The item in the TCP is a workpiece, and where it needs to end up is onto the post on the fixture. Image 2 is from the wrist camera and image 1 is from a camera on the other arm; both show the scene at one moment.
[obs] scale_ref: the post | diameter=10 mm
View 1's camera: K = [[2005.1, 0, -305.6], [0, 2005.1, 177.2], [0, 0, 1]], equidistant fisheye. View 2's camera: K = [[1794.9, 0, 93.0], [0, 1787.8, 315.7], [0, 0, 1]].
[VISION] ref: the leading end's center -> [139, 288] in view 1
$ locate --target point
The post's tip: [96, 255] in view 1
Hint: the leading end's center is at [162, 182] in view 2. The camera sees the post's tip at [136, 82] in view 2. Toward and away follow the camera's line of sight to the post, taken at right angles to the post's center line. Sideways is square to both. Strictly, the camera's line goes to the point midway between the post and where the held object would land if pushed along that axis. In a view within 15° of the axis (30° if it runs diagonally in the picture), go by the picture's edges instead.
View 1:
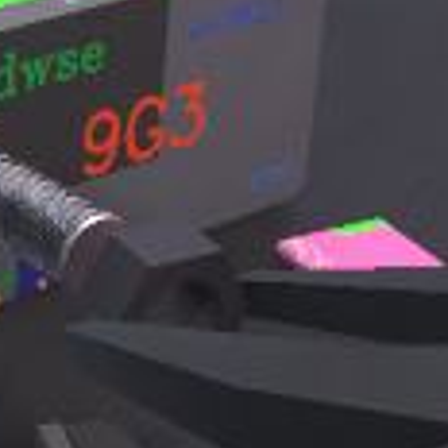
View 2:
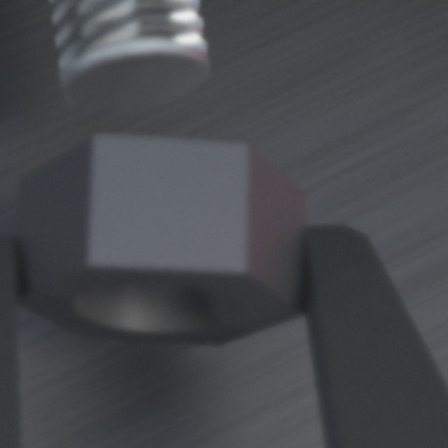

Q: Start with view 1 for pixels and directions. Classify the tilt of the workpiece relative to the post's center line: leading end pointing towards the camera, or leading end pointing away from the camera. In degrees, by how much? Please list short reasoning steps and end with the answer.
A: Leading end at [139, 288]
10 mm back along its center line: [187, 331]
If it were straight, that would be at [201, 326]
The difference has a component of 7.8 px towards the camera
At about 5.58 px/mm, that's 7.8 / 5.58 = 1.4 mm
Its rear end leans asin(1.4 / 10) = 8° that way, so its leading end points away from the camera
So: Away, 8°
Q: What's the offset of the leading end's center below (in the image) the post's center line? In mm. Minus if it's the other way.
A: 0.7
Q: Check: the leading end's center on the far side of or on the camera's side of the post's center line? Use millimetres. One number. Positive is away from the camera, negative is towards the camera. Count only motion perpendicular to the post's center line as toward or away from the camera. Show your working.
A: View 1: leading end at [139, 288], post at [96, 255]
View 2: leading end at [162, 182], post at [136, 82]
Let g be the gap along the axis, d the offset away from view 1's camera, and s the offset downward in view 1
s ≈ 0.7 mm
In view 1 it looks 6.0 mm out along the axis: 0.76 g + 0.64 d = 6.0
In view 2 it looks 0.6 mm across the axis (right is positive): 0.71 d - 0.7 s = 0.6
Solving: g = 6.6 mm, d = 1.5 mm
So: 1.5
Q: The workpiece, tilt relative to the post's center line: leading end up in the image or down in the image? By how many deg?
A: Up, 7°
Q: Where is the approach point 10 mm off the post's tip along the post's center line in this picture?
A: [156, 291]
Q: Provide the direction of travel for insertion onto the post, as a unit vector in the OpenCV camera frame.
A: [-0.51, -0.37, 0.78]
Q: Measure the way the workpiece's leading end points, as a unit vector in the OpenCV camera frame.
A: [-0.35, -0.41, 0.84]
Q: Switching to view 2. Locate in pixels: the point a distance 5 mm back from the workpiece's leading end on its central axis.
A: [160, 255]
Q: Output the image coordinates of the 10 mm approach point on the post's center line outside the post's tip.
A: [160, 227]
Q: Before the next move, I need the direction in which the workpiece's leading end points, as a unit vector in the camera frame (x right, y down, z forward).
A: [0.04, -0.96, 0.29]
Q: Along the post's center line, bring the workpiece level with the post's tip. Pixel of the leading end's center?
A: [147, 90]
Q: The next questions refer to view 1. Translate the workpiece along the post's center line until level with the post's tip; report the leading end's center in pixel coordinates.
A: [100, 265]
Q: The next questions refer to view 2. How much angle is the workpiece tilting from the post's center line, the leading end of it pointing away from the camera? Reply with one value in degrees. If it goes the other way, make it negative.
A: 1
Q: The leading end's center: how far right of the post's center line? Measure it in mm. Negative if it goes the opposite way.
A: 0.6
